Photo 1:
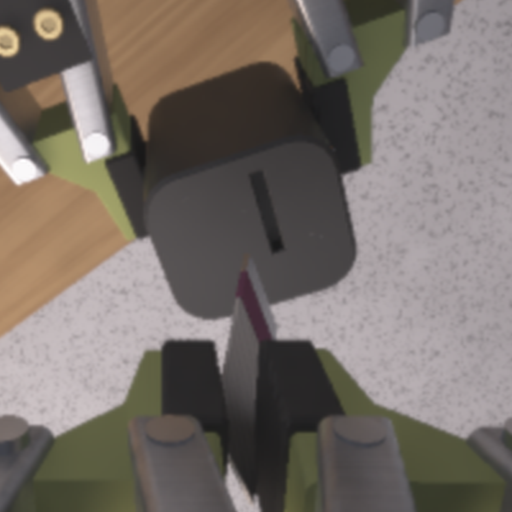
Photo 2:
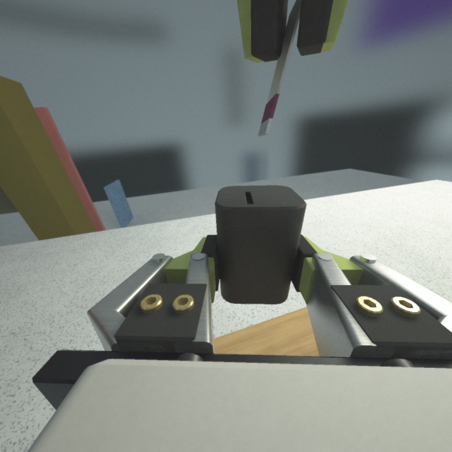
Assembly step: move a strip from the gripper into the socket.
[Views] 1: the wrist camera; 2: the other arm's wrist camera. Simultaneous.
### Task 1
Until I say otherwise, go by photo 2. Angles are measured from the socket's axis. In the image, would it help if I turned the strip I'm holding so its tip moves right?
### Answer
Yes
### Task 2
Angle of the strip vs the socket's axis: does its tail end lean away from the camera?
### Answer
Yes
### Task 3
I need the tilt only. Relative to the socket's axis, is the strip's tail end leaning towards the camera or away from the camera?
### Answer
Away
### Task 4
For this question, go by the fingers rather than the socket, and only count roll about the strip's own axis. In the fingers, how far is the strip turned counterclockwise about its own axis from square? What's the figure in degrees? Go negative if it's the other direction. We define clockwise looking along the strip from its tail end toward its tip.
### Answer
+22
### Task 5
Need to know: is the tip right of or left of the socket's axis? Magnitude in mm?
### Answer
4.0 mm right
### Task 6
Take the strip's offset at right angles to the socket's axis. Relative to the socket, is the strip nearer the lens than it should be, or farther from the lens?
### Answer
Farther
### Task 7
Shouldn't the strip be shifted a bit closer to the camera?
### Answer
Yes
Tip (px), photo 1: (261, 292)
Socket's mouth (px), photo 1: (268, 213)
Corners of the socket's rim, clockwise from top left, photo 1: (250, 174), (262, 170), (284, 249), (273, 252)
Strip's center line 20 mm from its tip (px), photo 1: (245, 389)
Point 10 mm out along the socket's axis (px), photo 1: (276, 240)
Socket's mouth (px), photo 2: (248, 197)
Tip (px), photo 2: (262, 135)
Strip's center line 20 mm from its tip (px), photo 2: (282, 58)
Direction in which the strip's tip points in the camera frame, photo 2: [-0.21, 0.88, 0.42]
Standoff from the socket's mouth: 21.3 mm
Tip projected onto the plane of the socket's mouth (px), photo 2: (258, 195)
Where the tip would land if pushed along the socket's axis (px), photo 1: (246, 227)
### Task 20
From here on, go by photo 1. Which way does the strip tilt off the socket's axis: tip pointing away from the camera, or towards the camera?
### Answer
Towards
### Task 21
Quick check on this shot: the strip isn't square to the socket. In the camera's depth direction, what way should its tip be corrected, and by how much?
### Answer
Away from the camera, 4°
